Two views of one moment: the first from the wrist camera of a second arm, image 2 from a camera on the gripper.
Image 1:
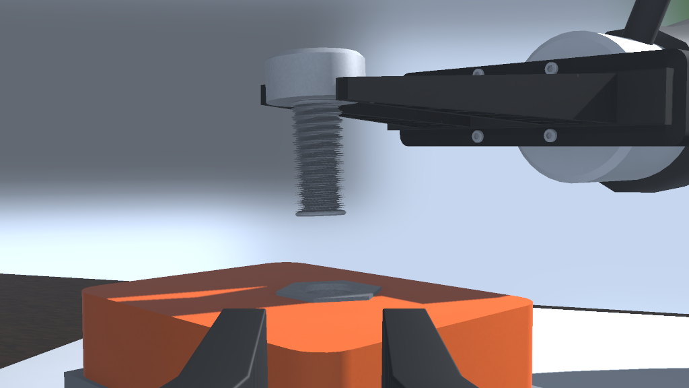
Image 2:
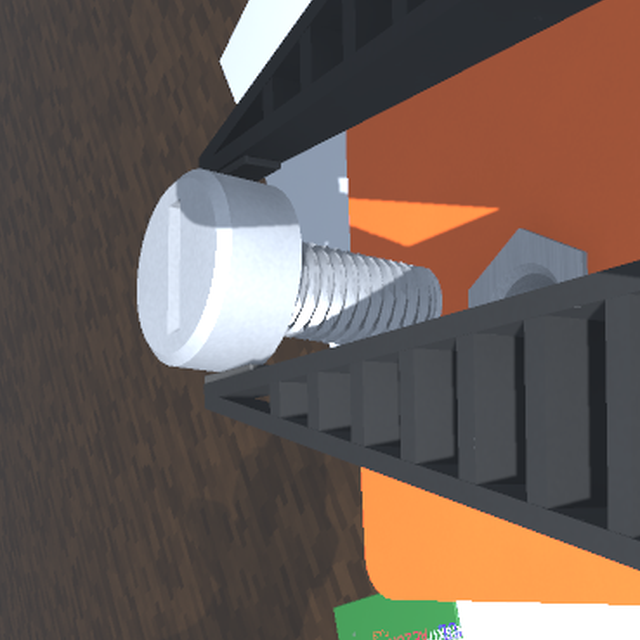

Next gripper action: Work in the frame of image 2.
Swing the held fastener's tail end 4.0° toward the bottom of the picture, pivoting on its tip. Move the held fastener 0.8 mm toward the top of the picture and 3.4 mm toward the viewer. Then guide it straight in.
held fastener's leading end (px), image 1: (320, 215)
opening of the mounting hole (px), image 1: (329, 289)
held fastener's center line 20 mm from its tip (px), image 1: (318, 149)
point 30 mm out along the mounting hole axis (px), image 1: (329, 191)
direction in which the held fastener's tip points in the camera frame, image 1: [0.04, 1.00, 0.00]
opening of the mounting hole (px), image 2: (523, 316)
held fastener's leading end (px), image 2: (414, 311)
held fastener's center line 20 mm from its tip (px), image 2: (323, 294)
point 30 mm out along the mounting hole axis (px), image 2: (395, 304)
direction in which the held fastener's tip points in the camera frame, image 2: [0.87, 0.03, 0.50]
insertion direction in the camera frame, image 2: [0.87, -0.04, 0.49]
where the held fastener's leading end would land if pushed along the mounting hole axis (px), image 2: (509, 320)
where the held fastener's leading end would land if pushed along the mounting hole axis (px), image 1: (321, 290)
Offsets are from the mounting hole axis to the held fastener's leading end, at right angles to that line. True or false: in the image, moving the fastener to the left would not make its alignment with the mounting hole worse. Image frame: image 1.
False
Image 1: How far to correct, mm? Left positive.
-2.7 mm
